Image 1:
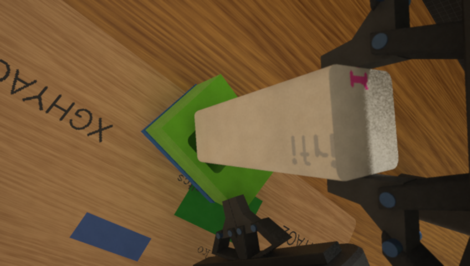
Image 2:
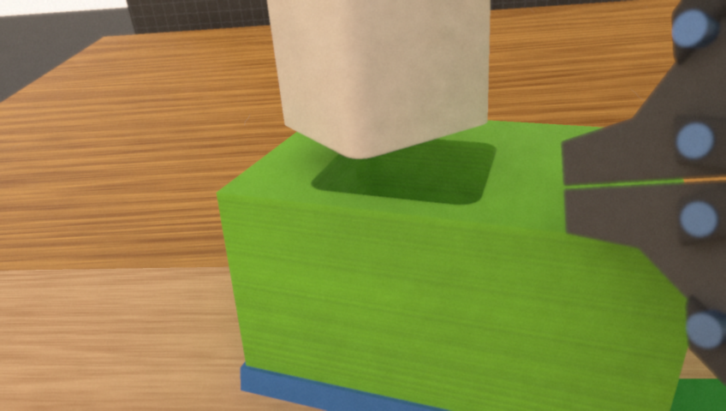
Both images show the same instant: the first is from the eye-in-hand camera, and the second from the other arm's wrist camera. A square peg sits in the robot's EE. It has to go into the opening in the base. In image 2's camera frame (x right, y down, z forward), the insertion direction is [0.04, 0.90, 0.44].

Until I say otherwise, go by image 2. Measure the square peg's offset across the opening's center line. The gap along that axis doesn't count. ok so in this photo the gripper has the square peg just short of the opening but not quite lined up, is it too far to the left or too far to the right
too far to the left
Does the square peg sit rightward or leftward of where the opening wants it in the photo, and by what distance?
Leftward, 6.3 mm
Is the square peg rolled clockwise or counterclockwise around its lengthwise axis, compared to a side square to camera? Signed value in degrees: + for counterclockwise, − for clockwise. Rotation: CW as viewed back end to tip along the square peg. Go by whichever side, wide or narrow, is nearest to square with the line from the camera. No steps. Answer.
33
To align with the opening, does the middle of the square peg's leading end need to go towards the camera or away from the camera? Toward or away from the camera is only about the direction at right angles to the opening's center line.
towards
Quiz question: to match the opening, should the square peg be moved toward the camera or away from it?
Toward it
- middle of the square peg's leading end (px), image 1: [219, 134]
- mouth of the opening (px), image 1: [218, 141]
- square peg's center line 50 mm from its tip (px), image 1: [258, 131]
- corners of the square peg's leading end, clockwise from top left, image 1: [194, 110], [238, 110], [242, 157], [197, 162]
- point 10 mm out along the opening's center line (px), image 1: [224, 141]
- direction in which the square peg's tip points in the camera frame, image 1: [-0.51, 0.05, 0.86]
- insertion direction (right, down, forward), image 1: [-0.53, 0.02, 0.85]
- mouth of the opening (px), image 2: [409, 164]
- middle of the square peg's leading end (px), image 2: [382, 121]
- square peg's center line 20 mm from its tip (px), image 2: [376, 35]
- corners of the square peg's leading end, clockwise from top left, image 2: [279, 122], [400, 93], [495, 121], [356, 161]
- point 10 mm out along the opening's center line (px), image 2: [409, 124]
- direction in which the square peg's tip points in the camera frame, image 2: [0.07, 0.90, 0.43]
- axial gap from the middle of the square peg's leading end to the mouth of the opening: 10.3 mm
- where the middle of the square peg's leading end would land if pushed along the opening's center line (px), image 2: [383, 161]
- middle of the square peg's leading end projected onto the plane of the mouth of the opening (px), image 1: [213, 135]
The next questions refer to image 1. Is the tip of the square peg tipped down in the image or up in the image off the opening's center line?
down
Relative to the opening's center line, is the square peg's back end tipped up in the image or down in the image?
up
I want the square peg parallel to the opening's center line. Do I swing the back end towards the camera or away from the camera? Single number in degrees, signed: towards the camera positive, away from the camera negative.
-2
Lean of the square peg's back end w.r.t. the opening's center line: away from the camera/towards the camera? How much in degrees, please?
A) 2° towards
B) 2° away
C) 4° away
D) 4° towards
A
